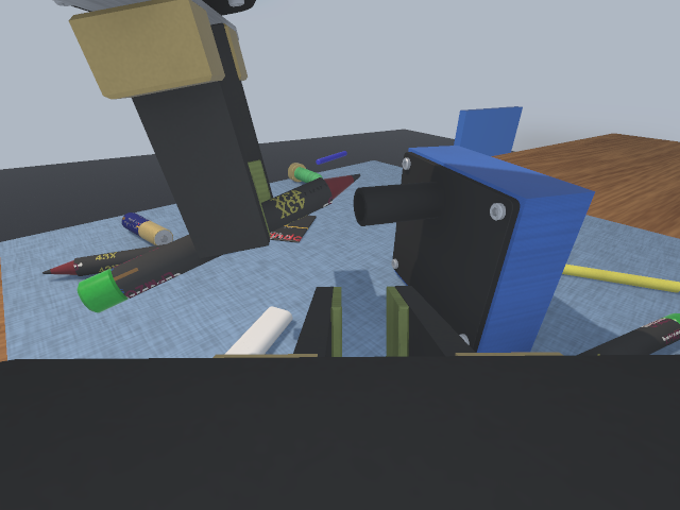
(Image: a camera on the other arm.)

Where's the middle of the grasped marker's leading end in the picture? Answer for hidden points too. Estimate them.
(360, 175)
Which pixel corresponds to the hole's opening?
(359, 207)
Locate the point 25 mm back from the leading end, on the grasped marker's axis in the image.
(309, 198)
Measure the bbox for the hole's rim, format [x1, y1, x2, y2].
[354, 192, 364, 221]
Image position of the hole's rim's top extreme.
(358, 192)
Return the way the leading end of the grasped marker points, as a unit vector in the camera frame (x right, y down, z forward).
[0.84, -0.45, 0.31]
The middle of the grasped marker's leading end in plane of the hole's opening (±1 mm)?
yes
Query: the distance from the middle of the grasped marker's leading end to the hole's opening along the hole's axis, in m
0.0003
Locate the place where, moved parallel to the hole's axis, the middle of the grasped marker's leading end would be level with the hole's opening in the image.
(360, 175)
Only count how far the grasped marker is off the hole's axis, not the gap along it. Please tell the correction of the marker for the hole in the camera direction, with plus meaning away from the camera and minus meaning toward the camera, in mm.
+4.4 mm
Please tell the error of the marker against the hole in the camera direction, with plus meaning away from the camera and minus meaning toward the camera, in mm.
-4.4 mm
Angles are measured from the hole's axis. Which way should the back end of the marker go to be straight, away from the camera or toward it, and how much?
Away from the camera, 7 degrees.
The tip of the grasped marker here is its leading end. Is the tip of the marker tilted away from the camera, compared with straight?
Yes
